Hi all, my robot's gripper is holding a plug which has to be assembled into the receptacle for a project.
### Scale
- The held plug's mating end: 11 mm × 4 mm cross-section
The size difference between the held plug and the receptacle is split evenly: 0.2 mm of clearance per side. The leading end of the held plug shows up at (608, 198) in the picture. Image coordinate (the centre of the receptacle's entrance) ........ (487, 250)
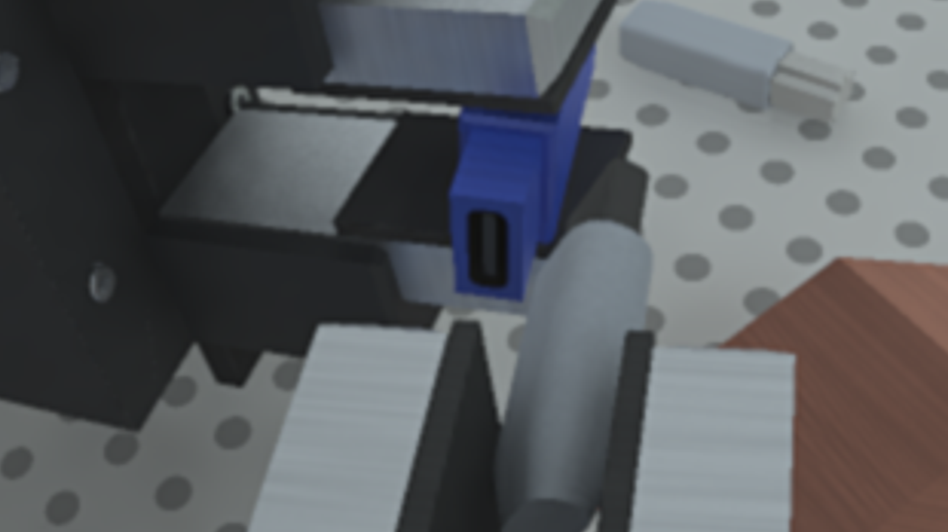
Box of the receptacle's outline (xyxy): [465, 207, 508, 290]
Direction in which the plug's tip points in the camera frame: [0.05, -0.72, 0.69]
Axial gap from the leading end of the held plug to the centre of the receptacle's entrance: 2 mm
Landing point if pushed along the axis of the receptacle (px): (611, 180)
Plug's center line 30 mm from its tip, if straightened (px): (559, 462)
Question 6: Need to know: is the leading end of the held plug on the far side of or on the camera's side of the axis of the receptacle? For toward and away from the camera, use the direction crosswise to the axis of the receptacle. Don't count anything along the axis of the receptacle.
Camera's side
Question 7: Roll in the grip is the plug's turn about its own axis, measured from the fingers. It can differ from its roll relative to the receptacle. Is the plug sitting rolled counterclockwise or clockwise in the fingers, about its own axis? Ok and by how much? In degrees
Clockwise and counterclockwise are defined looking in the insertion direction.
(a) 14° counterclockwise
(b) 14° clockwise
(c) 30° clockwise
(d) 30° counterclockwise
c
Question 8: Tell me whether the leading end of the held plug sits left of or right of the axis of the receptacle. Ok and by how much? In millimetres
Right, 10 mm
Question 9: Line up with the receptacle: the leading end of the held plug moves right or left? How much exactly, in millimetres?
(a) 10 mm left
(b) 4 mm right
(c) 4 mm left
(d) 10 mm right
a
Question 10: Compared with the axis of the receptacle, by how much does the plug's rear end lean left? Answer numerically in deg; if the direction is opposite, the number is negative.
0
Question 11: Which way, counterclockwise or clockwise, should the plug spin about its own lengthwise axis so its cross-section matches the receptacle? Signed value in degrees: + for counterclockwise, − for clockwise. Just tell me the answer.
+24
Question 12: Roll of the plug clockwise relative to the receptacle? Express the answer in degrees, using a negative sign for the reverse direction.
+24
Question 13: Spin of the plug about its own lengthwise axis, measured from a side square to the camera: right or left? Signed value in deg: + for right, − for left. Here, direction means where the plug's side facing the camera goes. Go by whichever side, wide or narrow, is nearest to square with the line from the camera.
+19
